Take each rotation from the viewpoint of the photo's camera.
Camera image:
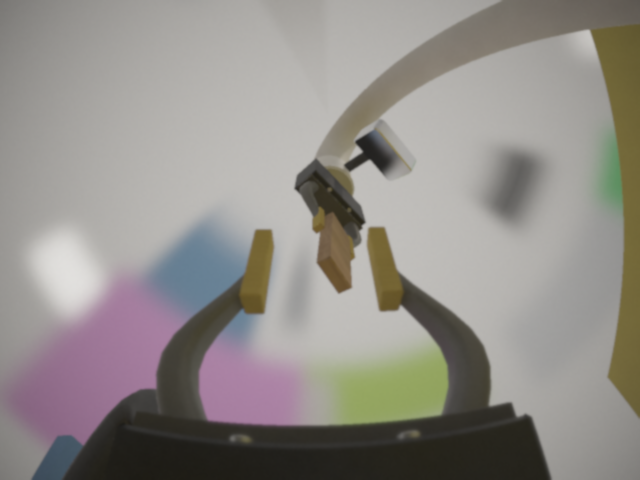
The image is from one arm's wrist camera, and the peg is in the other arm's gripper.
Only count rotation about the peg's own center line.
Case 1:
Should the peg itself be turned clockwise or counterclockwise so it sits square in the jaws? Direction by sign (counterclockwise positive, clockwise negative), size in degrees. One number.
12
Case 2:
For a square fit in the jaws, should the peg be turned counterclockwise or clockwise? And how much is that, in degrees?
12° counterclockwise
